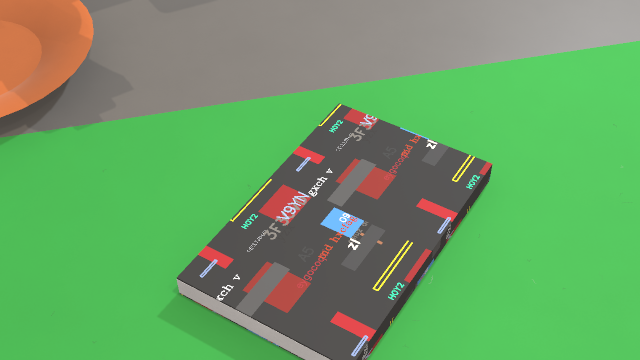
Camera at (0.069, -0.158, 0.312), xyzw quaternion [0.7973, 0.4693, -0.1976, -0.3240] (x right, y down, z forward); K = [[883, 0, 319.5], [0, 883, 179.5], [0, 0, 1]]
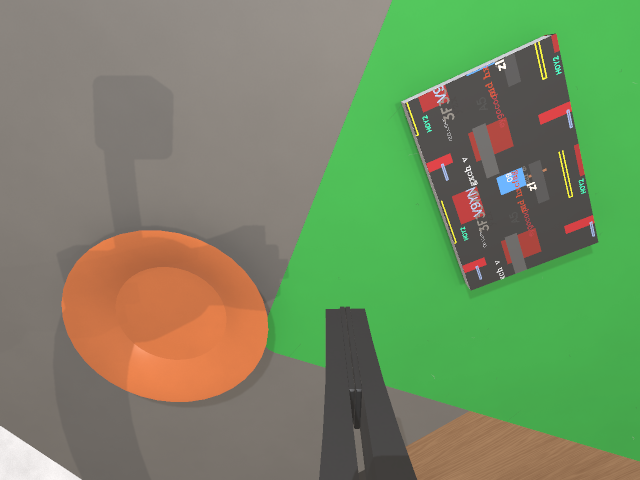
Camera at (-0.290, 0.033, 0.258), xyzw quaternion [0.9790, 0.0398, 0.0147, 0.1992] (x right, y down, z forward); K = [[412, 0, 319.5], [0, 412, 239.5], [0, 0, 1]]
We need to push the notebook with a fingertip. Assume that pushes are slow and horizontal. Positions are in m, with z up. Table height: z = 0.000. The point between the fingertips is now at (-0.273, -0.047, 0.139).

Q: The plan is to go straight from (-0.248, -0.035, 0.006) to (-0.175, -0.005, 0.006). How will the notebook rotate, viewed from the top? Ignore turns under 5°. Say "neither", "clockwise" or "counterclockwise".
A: clockwise
